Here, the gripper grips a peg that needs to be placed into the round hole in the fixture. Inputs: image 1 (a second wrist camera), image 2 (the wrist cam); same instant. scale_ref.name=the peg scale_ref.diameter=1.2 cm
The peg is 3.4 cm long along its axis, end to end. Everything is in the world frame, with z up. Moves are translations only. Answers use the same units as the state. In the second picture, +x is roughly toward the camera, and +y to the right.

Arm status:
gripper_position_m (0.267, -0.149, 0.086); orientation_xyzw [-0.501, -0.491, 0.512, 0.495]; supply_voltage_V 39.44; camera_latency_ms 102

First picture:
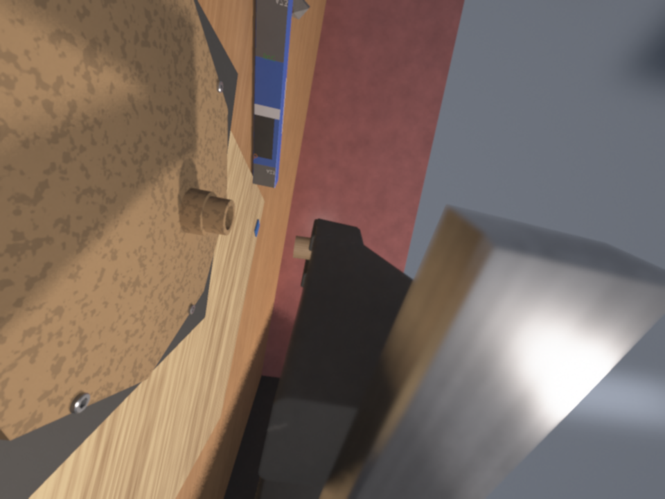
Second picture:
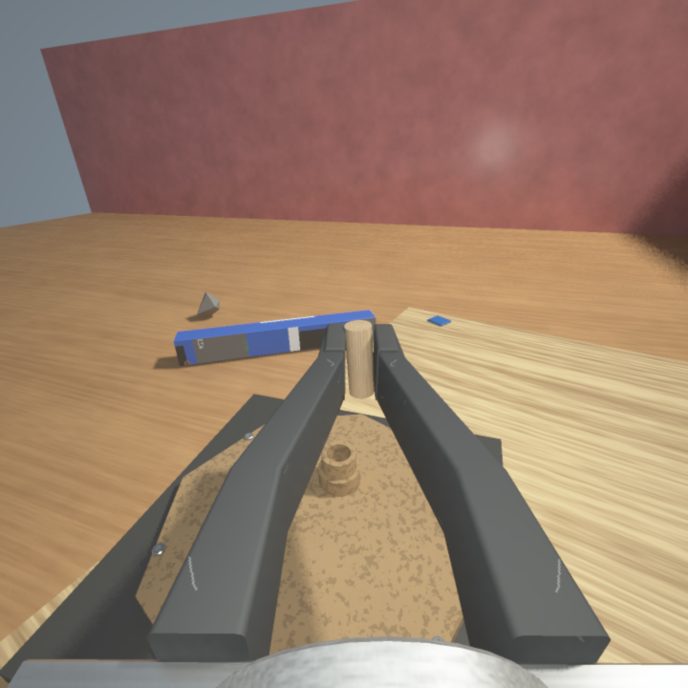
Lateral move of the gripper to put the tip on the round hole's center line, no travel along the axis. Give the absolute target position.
(0.273, -0.161, 0.086)
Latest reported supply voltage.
39.44 V
